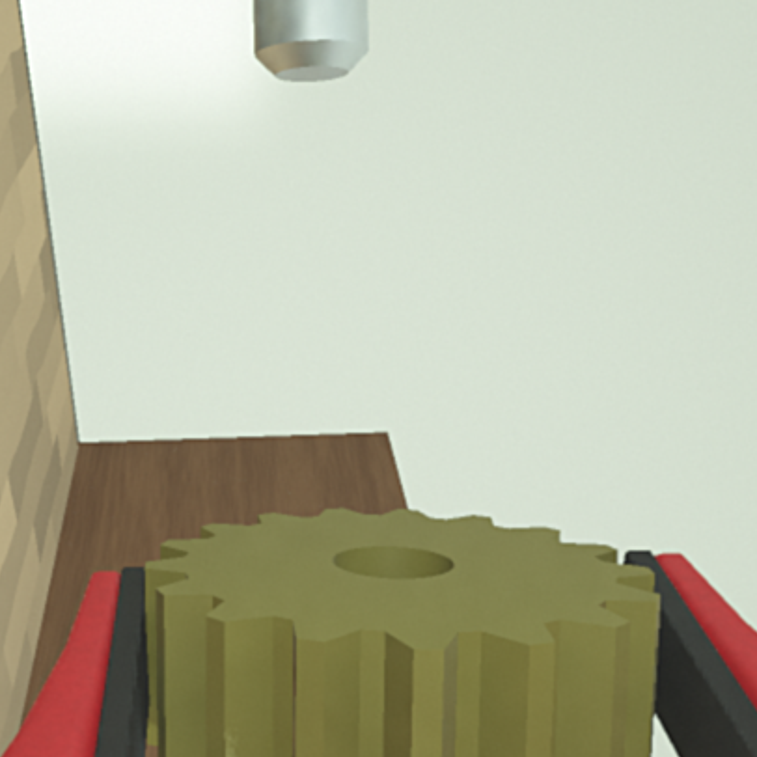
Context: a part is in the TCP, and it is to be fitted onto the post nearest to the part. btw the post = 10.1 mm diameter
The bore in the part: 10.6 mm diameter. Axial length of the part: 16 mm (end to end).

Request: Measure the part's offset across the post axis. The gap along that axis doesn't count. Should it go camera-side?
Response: No.
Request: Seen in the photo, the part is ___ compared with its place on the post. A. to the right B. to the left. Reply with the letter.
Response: A
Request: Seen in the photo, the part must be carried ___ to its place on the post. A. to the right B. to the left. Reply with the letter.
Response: B
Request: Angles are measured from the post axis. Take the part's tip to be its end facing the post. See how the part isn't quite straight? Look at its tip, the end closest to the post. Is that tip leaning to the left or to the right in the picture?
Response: Right
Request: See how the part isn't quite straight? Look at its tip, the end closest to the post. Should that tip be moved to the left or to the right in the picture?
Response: Left
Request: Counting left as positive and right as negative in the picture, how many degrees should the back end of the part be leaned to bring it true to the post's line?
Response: -1.9°
